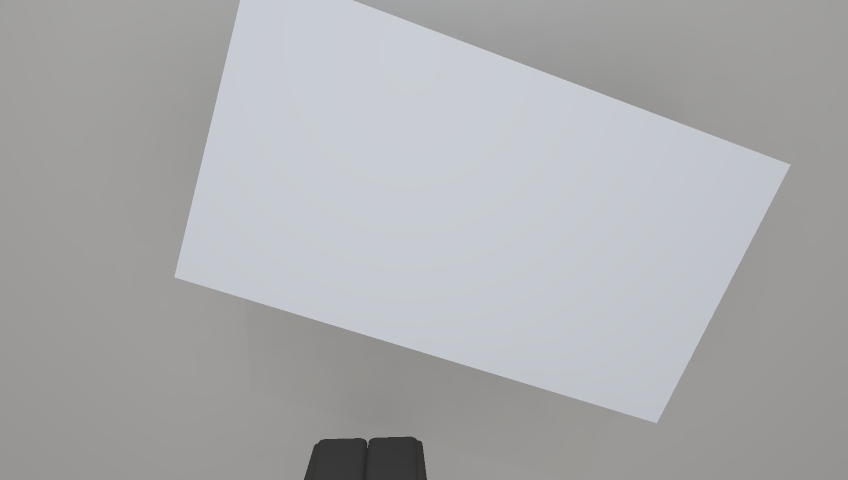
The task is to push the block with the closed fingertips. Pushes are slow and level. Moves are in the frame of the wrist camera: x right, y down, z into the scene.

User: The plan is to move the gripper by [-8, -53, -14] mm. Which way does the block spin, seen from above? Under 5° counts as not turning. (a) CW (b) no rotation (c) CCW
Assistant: a

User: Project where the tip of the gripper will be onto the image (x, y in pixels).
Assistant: [315, 206]

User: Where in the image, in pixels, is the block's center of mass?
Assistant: [467, 202]

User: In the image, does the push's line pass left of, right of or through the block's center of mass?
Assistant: Left of it

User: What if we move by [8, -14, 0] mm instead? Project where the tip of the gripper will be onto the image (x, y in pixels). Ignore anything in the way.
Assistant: [406, 395]

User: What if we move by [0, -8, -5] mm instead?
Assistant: [367, 430]

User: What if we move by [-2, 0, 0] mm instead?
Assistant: [360, 462]
